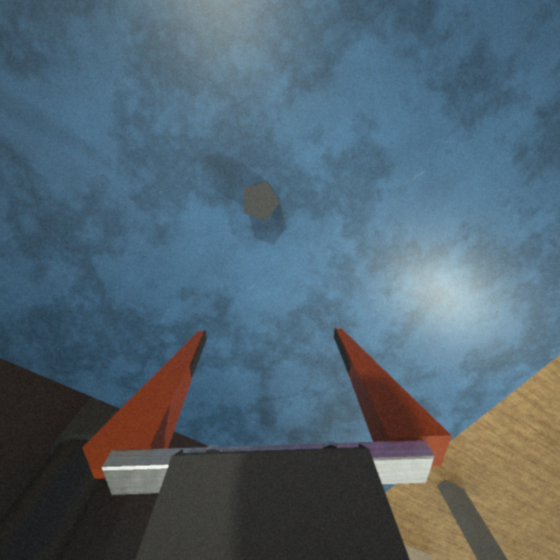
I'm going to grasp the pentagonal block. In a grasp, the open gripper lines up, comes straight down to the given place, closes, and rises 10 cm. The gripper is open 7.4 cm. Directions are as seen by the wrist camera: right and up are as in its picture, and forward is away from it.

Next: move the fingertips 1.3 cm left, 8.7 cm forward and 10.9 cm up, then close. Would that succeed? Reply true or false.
true

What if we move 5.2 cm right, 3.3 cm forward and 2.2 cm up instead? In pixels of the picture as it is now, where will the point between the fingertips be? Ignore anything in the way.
(346, 293)

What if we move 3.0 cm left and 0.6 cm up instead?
(218, 323)
